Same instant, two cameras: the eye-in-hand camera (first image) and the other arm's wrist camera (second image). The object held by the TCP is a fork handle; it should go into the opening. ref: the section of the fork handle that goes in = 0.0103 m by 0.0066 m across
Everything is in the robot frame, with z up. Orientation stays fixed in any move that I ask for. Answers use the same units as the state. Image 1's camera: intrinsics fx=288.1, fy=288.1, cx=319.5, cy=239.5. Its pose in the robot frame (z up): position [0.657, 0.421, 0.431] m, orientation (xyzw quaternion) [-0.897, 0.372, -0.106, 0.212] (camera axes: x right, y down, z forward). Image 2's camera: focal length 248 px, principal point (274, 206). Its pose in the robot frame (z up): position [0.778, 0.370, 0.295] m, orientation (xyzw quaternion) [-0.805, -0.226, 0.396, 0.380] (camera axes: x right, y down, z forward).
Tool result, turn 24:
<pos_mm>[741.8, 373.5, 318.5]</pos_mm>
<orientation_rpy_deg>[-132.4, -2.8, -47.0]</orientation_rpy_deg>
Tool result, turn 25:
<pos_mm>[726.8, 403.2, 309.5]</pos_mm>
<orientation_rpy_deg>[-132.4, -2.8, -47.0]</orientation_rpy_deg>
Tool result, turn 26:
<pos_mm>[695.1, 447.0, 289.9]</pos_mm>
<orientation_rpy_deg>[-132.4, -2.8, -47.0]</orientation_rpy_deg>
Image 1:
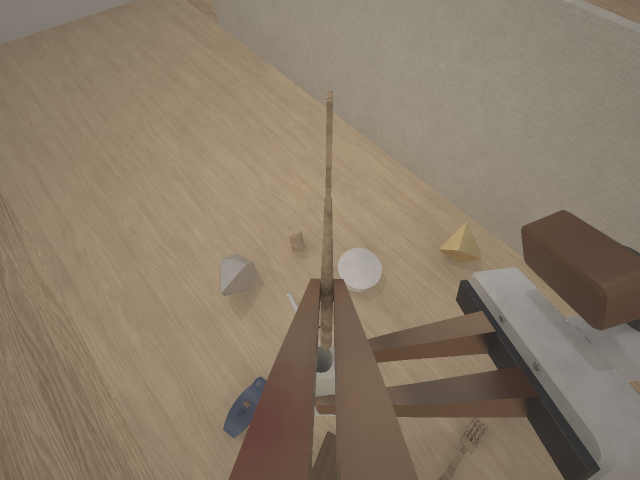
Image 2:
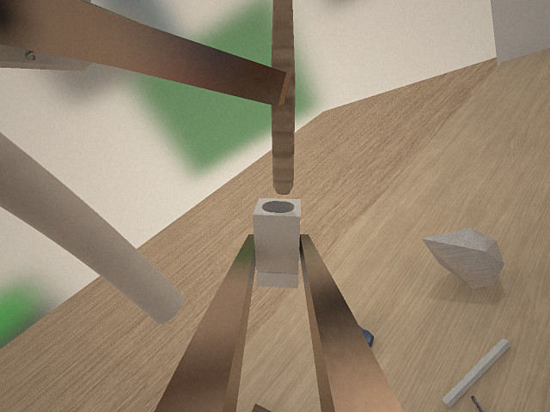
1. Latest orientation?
[-132.4, -2.8, -47.0]
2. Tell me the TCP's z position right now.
289.9 mm
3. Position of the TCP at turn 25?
[726.8, 403.2, 309.5]
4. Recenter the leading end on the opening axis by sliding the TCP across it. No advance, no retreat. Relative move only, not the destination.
[-4.0, 0.4, 1.2]
